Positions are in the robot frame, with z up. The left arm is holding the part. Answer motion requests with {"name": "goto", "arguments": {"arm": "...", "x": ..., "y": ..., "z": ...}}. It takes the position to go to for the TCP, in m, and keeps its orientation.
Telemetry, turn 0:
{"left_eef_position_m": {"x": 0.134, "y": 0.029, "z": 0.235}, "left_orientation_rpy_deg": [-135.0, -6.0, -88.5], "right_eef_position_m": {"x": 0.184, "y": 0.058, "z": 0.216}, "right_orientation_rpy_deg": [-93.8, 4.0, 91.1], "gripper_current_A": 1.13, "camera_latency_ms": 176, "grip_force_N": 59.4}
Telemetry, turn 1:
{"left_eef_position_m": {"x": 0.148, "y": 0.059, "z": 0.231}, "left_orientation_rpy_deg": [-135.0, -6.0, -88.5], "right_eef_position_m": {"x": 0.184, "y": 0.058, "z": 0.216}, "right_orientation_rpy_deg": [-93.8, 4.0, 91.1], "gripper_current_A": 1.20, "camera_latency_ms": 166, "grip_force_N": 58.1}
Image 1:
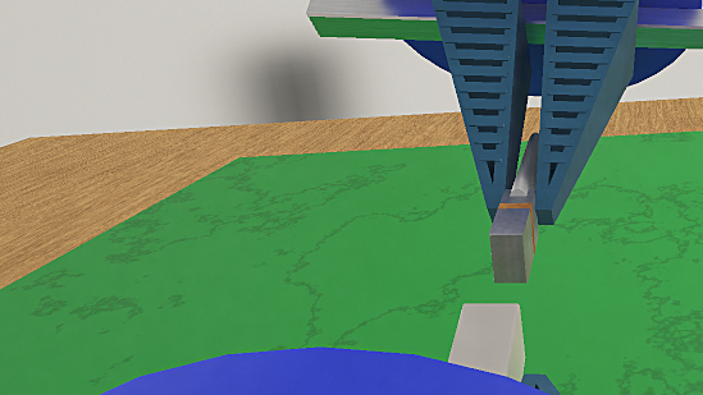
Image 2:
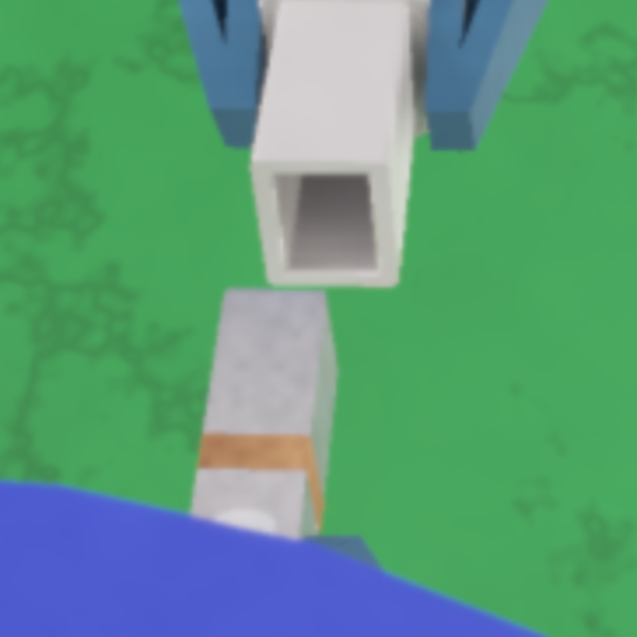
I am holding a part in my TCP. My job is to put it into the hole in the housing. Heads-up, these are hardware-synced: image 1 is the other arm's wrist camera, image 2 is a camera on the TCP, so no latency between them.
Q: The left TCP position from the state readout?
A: {"x": 0.148, "y": 0.059, "z": 0.231}
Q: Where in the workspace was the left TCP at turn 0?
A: {"x": 0.134, "y": 0.029, "z": 0.235}
